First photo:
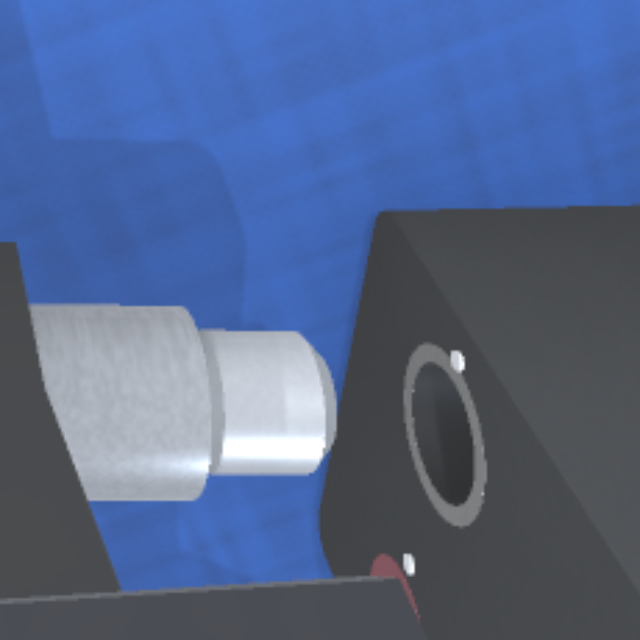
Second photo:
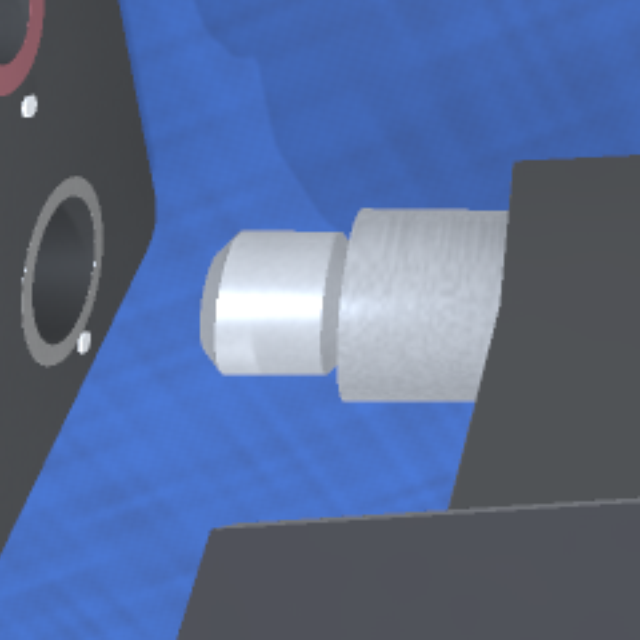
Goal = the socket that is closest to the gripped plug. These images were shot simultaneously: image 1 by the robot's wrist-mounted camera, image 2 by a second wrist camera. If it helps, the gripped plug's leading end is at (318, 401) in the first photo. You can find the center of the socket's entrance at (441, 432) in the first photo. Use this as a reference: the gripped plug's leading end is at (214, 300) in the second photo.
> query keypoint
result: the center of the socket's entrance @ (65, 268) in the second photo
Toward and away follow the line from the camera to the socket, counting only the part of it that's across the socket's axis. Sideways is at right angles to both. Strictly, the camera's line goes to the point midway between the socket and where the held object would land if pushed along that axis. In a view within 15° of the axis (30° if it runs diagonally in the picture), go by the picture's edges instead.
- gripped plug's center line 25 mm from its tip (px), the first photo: (77, 399)
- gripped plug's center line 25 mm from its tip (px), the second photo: (462, 302)
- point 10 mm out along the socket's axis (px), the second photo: (168, 265)
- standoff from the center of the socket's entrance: 13.9 mm
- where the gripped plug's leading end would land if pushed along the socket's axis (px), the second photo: (74, 304)
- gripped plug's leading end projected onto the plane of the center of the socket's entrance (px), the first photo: (449, 397)

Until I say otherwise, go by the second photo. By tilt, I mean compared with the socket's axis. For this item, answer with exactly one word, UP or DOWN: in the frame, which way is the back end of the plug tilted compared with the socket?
DOWN

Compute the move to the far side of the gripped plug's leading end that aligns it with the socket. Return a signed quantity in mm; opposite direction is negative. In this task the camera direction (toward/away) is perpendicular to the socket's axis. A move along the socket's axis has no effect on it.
-3.4

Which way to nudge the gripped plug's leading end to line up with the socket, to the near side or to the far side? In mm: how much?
near side, 3.4 mm

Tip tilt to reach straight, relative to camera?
2° away from the camera.

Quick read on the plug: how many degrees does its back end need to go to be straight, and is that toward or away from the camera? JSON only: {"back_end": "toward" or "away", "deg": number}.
{"back_end": "toward", "deg": 2}
